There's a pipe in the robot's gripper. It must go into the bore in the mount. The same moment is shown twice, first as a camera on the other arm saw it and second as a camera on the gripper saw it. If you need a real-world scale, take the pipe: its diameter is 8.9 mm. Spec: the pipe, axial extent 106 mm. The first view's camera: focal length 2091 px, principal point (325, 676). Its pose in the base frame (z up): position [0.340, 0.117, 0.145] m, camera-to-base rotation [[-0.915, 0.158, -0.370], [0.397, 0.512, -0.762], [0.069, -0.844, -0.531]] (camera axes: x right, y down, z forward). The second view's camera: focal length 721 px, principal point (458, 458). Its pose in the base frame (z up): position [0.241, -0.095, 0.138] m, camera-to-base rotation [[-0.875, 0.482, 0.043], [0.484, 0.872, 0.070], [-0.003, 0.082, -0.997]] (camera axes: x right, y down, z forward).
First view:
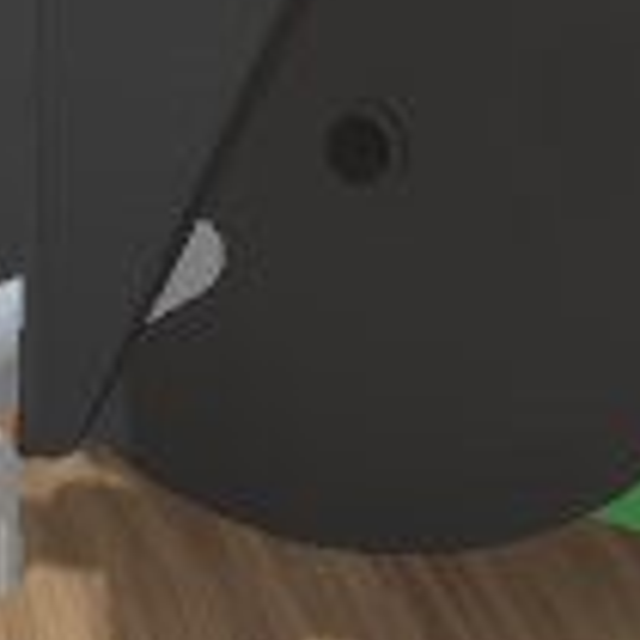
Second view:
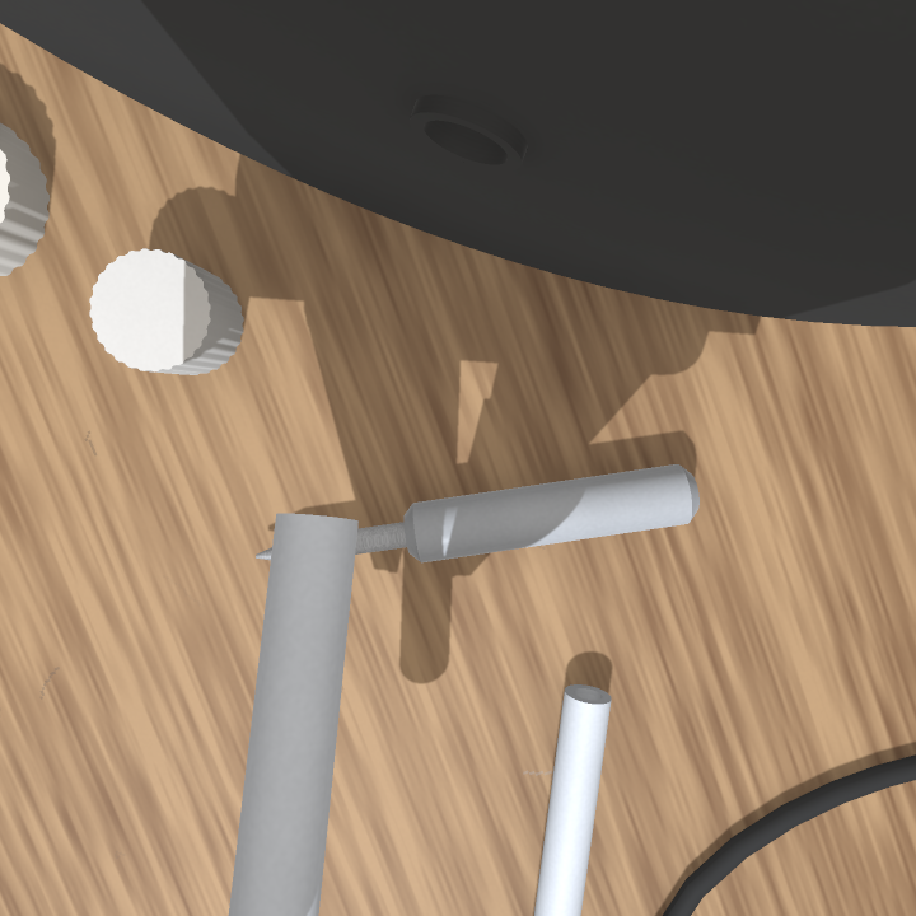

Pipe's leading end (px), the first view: (184, 254)
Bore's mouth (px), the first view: (357, 150)
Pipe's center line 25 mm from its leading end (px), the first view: (129, 281)
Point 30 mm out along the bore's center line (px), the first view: (250, 217)
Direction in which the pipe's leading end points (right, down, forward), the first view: [0.15, -0.30, 0.94]
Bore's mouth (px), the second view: (465, 143)
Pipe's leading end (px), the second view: (317, 517)
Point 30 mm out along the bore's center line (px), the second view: (370, 416)
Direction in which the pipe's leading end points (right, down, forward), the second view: [0.08, -0.98, 0.16]
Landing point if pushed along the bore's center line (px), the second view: (448, 140)
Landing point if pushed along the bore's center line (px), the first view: (344, 154)

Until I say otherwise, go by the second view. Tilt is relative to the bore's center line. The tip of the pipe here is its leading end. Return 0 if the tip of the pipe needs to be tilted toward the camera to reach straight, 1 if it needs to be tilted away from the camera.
0

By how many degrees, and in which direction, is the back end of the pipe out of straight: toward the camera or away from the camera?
16°, toward the camera

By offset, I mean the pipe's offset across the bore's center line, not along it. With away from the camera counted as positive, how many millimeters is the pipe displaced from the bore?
1.1 mm

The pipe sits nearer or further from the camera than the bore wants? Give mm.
Further, 1.1 mm.

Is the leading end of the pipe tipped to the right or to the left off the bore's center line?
Left

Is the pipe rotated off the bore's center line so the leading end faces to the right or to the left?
Left

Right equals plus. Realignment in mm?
1.8 mm

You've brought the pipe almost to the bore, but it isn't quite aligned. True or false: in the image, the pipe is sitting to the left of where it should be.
True

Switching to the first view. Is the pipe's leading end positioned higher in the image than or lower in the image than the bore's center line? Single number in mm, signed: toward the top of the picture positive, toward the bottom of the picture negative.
-0.8
